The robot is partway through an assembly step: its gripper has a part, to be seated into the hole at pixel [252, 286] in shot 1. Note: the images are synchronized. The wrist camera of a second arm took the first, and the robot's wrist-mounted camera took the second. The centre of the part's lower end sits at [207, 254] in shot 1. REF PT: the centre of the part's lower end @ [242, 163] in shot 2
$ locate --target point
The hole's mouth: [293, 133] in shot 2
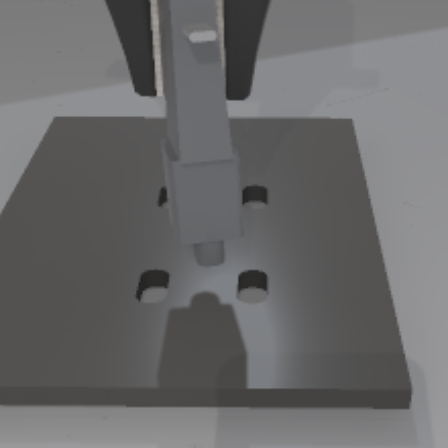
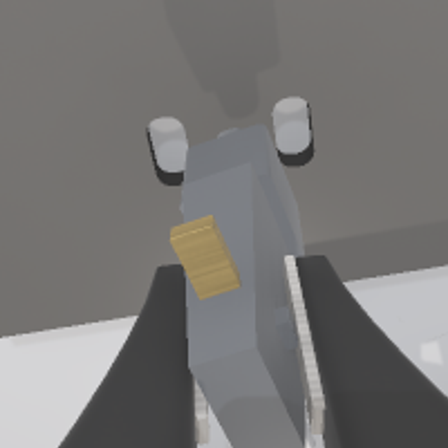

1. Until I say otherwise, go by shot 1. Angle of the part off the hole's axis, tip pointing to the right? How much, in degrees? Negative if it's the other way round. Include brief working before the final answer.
Tip at [207, 254]
50 mm back along its center line: [189, 40]
If it were straight, that would be at [199, 45]
The difference has a component of 10.7 px to the left
At about 4.57 px/mm, that's 10.7 / 4.57 = 2.3 mm
Its rear end leans asin(2.3 / 50) = 3° that way, so its tip points to the right
Answer: 3

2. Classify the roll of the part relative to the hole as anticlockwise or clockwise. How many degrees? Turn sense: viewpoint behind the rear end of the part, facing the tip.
anticlockwise, 12°

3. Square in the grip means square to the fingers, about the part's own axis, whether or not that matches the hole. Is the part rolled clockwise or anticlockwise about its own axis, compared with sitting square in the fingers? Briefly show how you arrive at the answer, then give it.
Across its tip, its midline runs from [194, 256] to [221, 252]
Square in the fingers, that would run from [194, 254] to [221, 254]
So it's rolled about 19° anticlockwise
Answer: anticlockwise

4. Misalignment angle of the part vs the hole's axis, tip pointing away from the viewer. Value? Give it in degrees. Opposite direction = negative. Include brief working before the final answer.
Tip at [207, 254]
50 mm back along its center line: [189, 40]
If it were straight, that would be at [199, 45]
The difference has a component of 6.9 px away from the viewer
At about 1.31 px/mm, that's 6.9 / 1.31 = 5.3 mm
Its rear end leans asin(5.3 / 50) = 6° that way, so its tip points toward the viewer
Answer: -6
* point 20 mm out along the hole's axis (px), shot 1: [252, 214]
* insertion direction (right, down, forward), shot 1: [0.00, 0.76, 0.64]
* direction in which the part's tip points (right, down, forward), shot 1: [0.05, 0.83, 0.56]
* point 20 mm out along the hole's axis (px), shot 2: [307, 187]
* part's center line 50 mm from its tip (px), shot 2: [247, 325]
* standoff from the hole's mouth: 8.9 mm
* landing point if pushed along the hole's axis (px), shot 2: [239, 140]
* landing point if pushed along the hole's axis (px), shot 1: [208, 285]
